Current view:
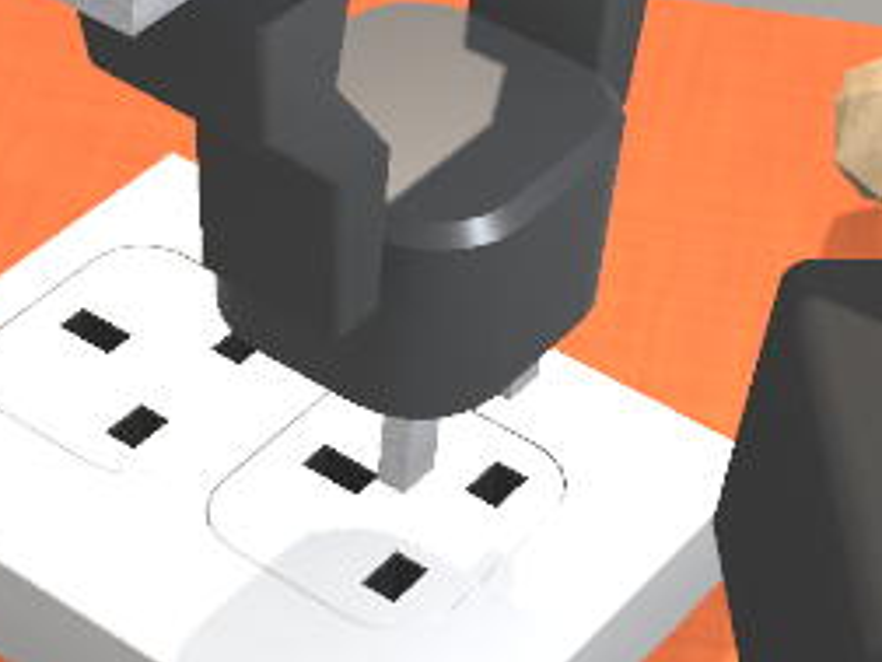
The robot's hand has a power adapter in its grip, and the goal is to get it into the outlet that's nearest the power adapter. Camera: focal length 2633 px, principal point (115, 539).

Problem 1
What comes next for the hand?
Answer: It's lined up and straight, so guide it straight in.
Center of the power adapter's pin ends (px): (396, 396)
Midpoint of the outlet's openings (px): (386, 495)
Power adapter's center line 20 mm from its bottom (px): (409, 270)
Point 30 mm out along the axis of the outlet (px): (404, 317)
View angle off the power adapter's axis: 48°
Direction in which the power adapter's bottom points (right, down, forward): [0.00, 0.71, 0.71]
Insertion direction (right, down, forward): [0.00, 0.70, 0.71]
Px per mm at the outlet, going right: 7.8
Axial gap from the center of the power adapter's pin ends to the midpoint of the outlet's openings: 0.0173 m
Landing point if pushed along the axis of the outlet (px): (386, 495)
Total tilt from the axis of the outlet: 0°
